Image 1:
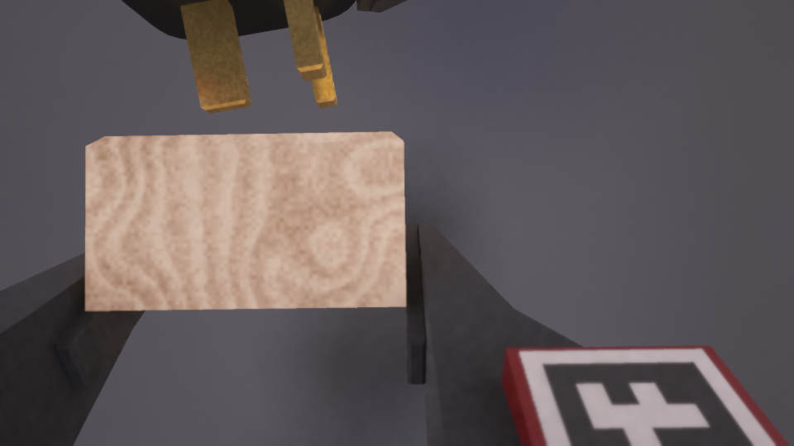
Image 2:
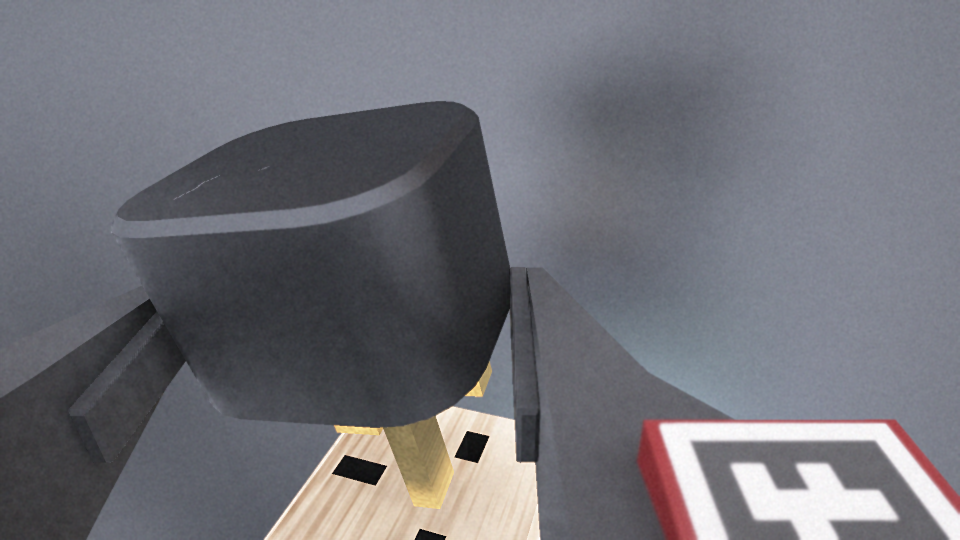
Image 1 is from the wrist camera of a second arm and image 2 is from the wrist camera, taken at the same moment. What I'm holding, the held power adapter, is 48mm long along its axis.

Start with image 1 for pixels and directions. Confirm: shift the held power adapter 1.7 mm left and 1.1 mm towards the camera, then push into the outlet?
Not yet. Tilt the held power adapter's back end 11° right, pivoting on its leading end. Turn it 3° clockwise, as seen from its back end. Then make that move, and guide it straight in.
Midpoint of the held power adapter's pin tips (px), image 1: [269, 101]
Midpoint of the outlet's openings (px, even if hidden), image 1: [259, 159]
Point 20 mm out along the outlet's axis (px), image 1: [258, 47]
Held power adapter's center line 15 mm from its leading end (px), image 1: [252, 17]
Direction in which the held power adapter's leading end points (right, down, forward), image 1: [0.19, 0.98, 0.04]
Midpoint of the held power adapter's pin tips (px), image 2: [404, 429]
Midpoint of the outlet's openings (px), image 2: [398, 480]
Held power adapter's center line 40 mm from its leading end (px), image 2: [322, 209]
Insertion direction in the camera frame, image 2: [0.02, 0.87, 0.49]
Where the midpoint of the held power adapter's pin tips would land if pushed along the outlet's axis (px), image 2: [409, 475]
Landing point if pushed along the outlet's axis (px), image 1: [269, 160]
